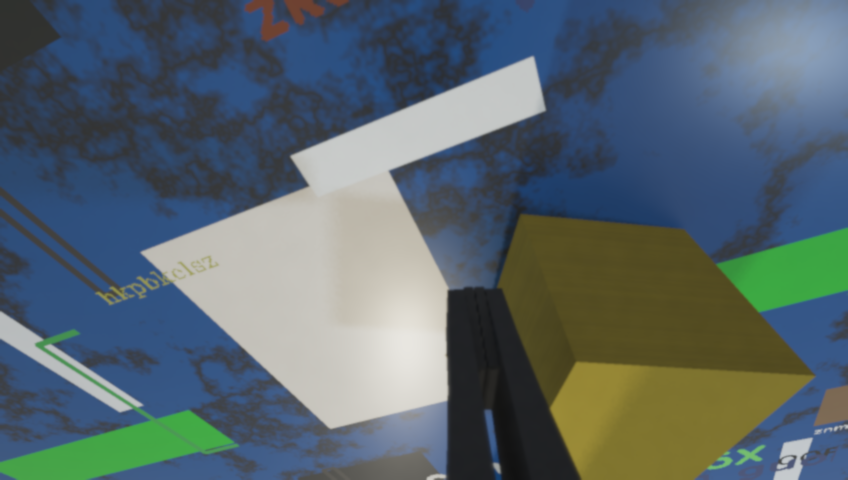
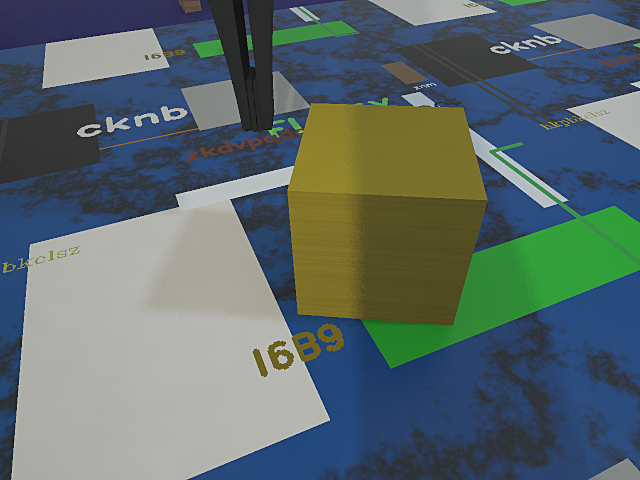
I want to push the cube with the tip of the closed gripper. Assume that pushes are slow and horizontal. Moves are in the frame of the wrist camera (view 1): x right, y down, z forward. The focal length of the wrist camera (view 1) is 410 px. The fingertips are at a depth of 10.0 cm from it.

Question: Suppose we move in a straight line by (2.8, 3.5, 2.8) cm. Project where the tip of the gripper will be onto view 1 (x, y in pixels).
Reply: (551, 405)

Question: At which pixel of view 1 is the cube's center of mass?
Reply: (602, 346)

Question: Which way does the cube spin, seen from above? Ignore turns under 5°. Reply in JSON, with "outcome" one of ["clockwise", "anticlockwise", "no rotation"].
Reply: {"outcome": "anticlockwise"}

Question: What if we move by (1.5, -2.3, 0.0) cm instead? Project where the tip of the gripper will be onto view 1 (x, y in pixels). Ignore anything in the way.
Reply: (533, 215)

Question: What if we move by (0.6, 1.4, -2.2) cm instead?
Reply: (515, 397)

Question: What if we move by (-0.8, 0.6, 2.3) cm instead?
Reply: (435, 316)

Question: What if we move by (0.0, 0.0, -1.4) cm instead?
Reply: (479, 318)
